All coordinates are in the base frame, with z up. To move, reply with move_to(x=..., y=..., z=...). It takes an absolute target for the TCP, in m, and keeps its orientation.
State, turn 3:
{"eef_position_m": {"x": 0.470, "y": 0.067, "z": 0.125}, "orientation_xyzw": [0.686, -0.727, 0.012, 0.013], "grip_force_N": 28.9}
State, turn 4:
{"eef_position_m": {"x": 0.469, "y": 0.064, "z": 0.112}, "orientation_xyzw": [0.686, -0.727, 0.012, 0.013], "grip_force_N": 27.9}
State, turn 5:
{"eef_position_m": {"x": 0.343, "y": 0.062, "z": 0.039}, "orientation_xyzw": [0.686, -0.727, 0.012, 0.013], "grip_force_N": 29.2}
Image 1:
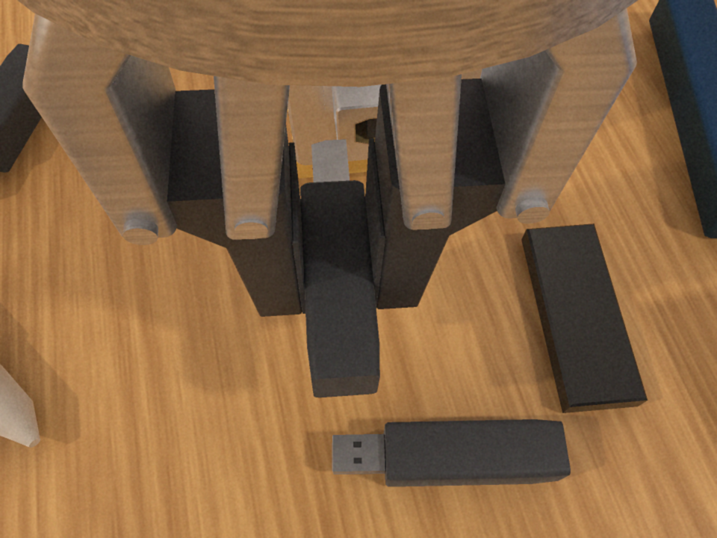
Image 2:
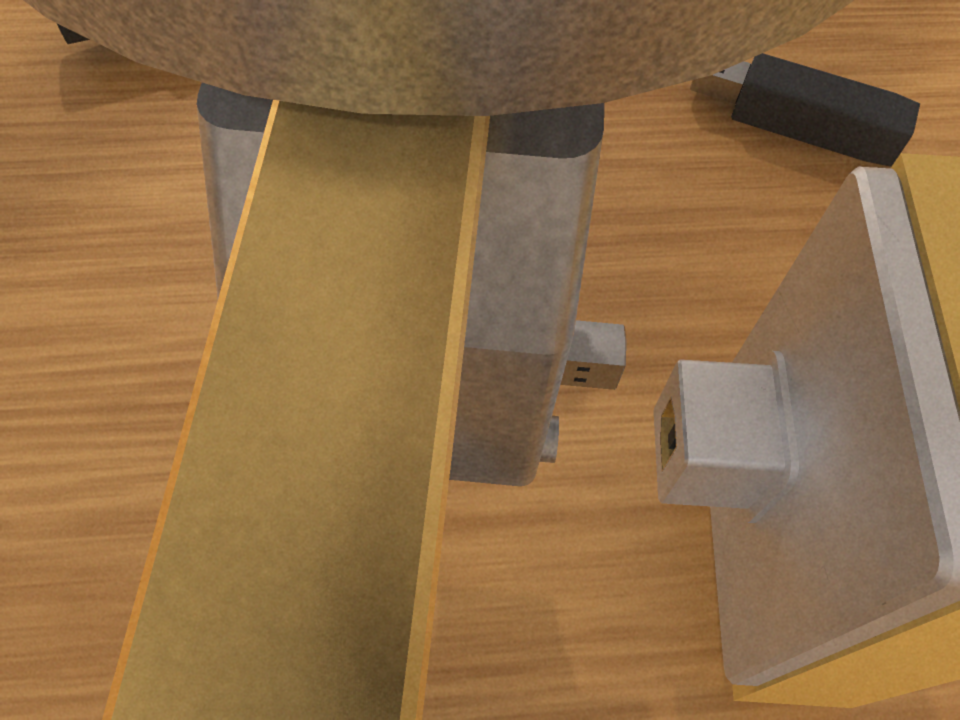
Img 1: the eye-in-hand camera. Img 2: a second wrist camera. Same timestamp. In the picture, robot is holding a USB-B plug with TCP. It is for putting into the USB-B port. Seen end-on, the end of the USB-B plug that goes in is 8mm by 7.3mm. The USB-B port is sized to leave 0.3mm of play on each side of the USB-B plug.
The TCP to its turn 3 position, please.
move_to(x=0.470, y=0.067, z=0.125)

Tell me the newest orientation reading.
[0.686, -0.727, 0.012, 0.013]

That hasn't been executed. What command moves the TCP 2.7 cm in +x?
move_to(x=0.370, y=0.062, z=0.039)
